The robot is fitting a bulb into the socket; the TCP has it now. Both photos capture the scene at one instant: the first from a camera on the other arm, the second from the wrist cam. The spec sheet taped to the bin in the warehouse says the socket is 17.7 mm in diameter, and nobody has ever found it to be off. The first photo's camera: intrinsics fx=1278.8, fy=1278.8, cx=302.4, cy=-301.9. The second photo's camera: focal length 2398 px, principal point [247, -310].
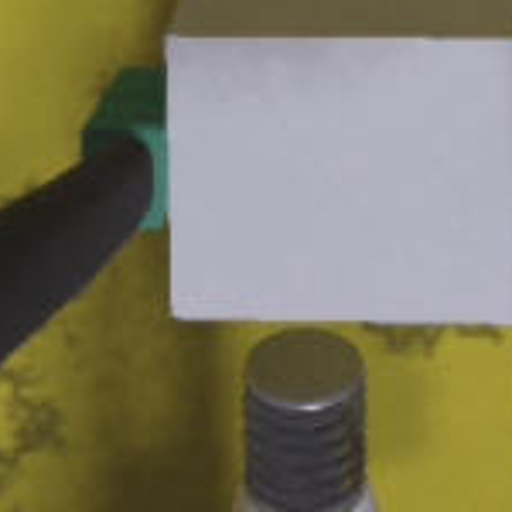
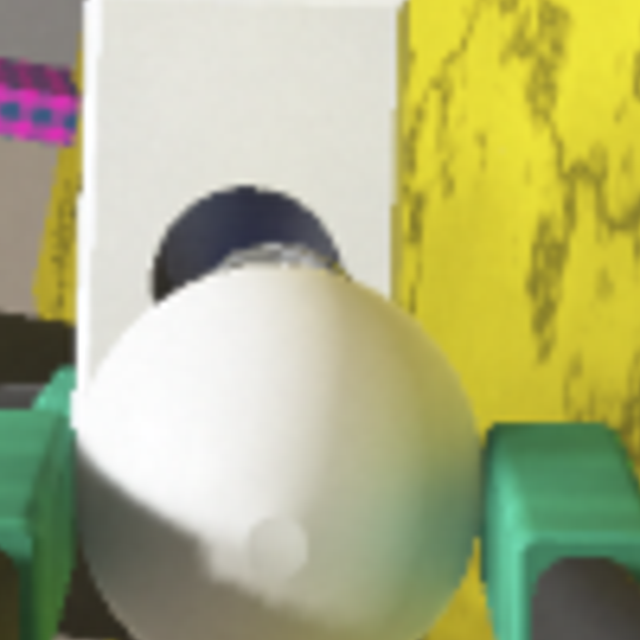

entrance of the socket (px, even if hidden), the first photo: [306, 253]
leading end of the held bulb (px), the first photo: [304, 362]
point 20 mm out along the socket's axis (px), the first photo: [307, 395]
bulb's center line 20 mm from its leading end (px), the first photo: [305, 498]
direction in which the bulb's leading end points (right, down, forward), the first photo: [-0.01, -0.99, -0.12]
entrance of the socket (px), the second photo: [247, 282]
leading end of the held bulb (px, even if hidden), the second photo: [280, 340]
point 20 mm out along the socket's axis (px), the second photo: [242, 341]
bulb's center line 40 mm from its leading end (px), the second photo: [277, 498]
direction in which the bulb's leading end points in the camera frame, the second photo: [0.02, 0.00, 1.00]
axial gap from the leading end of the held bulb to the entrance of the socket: 17.4 mm
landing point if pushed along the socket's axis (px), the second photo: [281, 289]
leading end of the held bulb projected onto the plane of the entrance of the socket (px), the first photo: [303, 240]
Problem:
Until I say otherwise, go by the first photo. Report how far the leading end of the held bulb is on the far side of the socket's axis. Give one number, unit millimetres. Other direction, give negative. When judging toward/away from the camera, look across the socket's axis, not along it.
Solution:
3.2
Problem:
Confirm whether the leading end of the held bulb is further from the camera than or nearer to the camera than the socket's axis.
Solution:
further
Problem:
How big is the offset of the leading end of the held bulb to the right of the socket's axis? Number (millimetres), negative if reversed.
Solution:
-0.4
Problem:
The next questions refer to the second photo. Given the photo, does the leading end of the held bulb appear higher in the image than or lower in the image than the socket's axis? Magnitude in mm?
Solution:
lower, 0.6 mm
